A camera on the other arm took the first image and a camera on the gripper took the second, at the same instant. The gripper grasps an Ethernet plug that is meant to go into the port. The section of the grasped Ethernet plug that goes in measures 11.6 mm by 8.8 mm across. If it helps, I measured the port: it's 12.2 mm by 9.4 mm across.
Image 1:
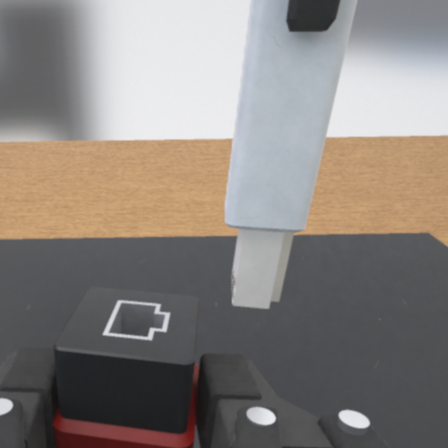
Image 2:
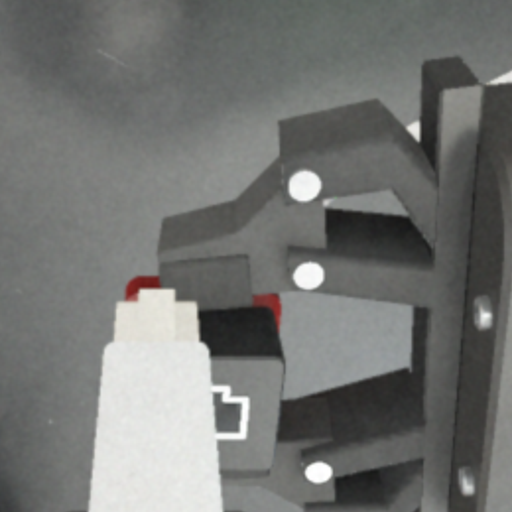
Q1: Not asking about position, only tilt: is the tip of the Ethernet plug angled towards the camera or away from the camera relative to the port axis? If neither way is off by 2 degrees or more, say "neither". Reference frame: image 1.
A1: neither
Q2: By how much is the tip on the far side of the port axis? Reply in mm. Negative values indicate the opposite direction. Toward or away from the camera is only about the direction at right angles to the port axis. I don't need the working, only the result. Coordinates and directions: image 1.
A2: 8
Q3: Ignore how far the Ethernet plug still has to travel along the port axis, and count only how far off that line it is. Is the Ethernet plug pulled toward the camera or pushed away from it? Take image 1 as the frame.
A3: pushed
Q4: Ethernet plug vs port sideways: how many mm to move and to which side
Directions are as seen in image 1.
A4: 22 mm, left
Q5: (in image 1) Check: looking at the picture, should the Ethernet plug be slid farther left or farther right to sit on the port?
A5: Farther left
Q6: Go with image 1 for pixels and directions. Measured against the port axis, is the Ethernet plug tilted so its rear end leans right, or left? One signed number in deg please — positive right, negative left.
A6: 0
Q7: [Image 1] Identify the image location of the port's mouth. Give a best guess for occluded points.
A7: [133, 318]
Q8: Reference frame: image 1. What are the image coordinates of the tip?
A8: [248, 294]
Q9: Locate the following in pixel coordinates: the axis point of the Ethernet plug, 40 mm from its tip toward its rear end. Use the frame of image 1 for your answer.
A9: [290, 54]
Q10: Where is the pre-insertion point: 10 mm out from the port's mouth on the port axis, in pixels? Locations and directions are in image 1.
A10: [134, 270]
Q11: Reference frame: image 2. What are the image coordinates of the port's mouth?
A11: [205, 418]
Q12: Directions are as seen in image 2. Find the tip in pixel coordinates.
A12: [156, 320]
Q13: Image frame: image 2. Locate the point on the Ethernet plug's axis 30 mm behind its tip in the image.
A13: [156, 454]
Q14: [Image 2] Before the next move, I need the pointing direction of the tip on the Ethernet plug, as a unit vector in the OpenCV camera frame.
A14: [0.00, -0.61, 0.80]
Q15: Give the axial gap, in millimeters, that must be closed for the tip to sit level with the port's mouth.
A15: 3 mm
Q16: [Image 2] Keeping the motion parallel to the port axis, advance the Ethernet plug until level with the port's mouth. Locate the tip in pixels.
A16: [156, 308]
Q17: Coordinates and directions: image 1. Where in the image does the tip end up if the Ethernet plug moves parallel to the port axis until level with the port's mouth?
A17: [246, 309]
